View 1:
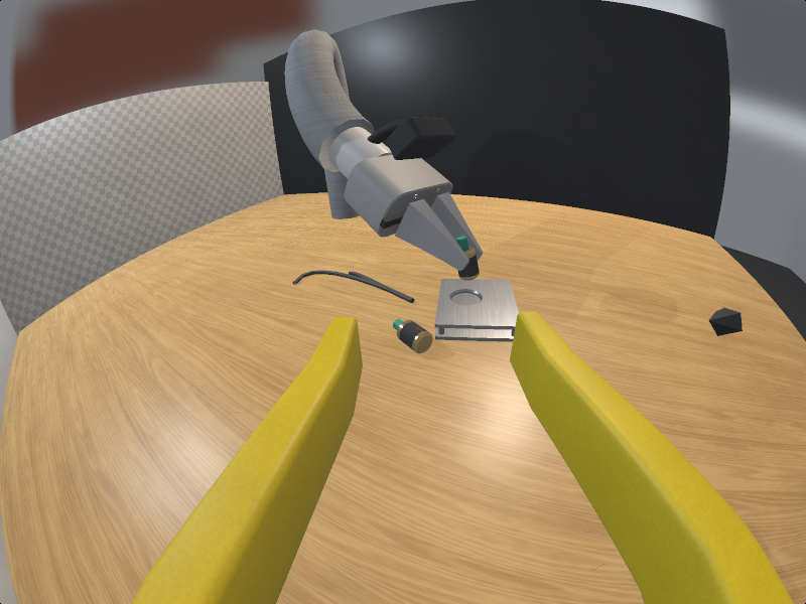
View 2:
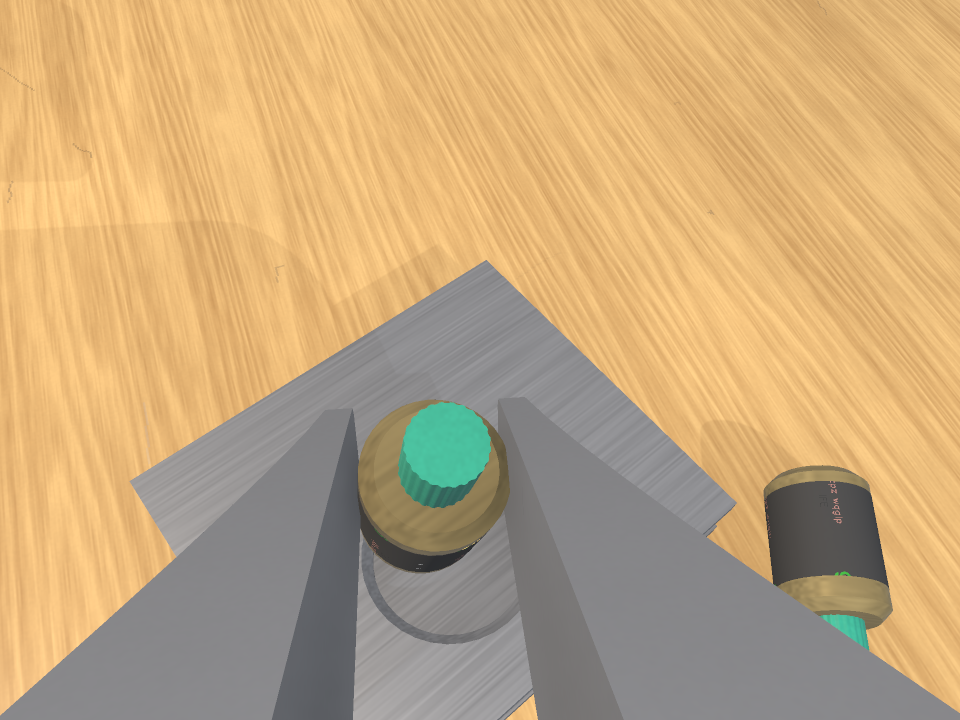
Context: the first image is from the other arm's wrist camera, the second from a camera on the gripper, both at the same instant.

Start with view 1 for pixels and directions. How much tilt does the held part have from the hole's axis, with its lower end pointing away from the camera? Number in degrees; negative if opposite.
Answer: -1
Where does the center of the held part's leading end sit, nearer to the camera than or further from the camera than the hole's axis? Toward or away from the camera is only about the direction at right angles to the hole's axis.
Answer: further
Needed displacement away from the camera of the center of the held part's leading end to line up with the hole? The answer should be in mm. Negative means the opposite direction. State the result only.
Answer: -3.8
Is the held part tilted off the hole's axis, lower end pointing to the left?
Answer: no
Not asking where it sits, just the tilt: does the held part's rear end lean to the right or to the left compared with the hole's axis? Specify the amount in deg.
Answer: left, 12 degrees
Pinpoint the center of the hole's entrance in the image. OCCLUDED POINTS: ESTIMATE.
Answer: (466, 296)
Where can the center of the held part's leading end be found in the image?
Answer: (469, 276)
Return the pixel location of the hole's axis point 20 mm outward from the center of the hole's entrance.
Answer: (466, 278)
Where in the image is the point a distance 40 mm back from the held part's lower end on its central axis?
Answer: (461, 238)
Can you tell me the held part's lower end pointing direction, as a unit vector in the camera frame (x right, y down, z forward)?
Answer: [0.27, 0.85, 0.44]
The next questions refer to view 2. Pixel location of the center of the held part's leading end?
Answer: (420, 510)
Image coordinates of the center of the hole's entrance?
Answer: (450, 551)
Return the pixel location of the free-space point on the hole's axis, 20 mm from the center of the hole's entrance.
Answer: (450, 513)
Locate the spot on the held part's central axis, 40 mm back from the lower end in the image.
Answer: (447, 445)
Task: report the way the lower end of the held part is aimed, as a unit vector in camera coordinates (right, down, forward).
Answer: [-0.15, 0.37, 0.92]
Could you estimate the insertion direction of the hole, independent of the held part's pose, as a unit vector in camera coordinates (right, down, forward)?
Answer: [-0.03, 0.53, 0.85]
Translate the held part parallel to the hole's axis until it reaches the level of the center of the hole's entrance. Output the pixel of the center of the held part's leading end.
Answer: (424, 551)
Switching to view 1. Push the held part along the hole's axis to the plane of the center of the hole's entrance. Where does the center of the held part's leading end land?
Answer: (469, 295)
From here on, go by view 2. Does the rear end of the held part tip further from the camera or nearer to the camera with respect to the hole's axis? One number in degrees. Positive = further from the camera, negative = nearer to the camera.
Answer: -10
